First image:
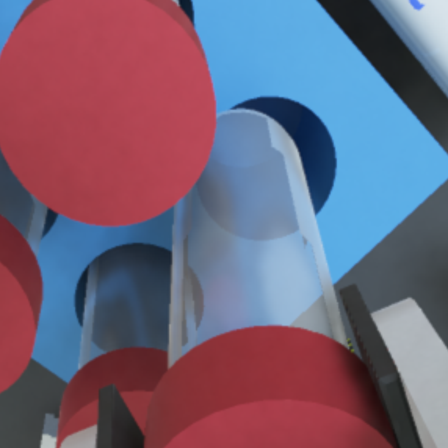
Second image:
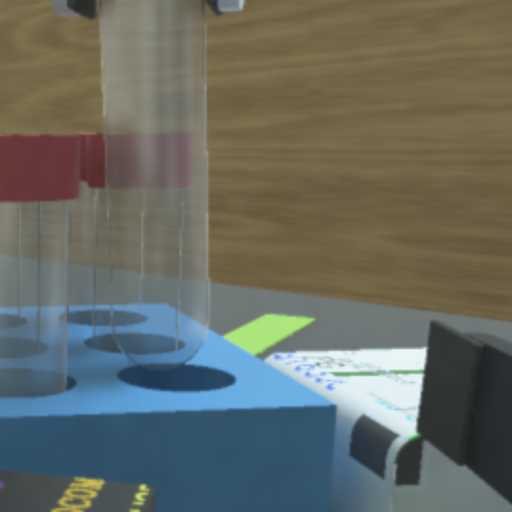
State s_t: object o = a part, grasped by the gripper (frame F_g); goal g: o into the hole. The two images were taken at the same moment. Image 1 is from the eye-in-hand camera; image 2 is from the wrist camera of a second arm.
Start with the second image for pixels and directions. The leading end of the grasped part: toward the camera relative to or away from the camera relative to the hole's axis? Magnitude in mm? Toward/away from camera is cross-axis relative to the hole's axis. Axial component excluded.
away, 4.9 mm
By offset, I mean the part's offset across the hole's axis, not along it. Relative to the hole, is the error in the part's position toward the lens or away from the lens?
Away from the lens
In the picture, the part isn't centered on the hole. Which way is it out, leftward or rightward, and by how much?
Leftward, 3.0 mm
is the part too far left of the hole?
yes
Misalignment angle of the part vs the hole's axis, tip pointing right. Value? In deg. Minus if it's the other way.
+3.4
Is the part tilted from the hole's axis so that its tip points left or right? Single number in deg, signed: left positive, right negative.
-3.4
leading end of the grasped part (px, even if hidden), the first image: (236, 155)
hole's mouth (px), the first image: (266, 172)
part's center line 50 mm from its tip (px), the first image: (252, 311)
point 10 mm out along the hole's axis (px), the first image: (273, 194)
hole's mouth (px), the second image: (175, 376)
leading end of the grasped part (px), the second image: (161, 368)
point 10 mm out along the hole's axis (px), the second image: (177, 327)
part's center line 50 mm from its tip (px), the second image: (154, 115)
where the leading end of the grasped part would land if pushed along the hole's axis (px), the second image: (161, 370)
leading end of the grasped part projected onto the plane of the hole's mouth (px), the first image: (236, 154)
